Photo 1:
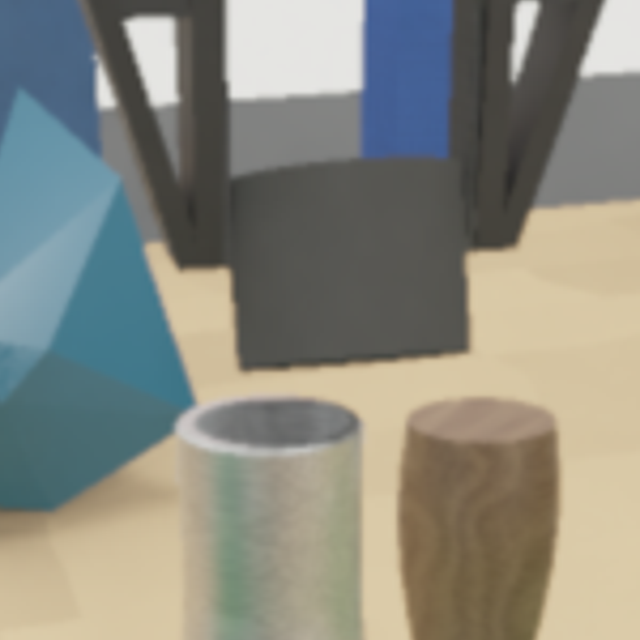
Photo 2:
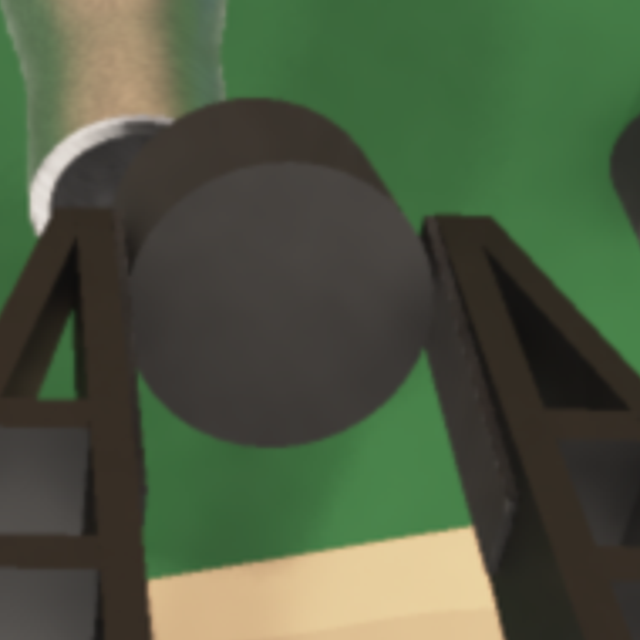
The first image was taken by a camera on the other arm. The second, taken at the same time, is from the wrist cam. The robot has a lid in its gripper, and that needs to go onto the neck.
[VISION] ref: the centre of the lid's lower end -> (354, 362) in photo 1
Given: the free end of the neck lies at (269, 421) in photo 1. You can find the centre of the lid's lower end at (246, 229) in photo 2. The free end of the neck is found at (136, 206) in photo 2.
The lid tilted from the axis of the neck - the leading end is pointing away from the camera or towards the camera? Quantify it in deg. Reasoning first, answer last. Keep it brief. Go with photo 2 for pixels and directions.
If it were straight, the lid would be seen about 38° from end-on
It's seen about 21° from end-on
Its tail end leans 38 - 21 = 17° towards the camera, so its leading end points away from the camera
So: 17° away
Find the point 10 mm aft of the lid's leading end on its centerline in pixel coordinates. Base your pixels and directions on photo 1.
(347, 255)
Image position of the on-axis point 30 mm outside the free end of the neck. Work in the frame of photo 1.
(264, 93)
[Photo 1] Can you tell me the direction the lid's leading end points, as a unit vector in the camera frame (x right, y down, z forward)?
[0.08, 0.98, 0.21]
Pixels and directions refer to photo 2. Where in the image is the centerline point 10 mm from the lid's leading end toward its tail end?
(264, 272)
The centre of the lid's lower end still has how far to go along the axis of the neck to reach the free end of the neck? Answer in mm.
4.7 mm
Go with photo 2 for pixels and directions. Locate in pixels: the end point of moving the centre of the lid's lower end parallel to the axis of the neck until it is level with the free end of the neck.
(240, 195)
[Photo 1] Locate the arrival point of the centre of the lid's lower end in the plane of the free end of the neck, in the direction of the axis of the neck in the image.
(354, 410)
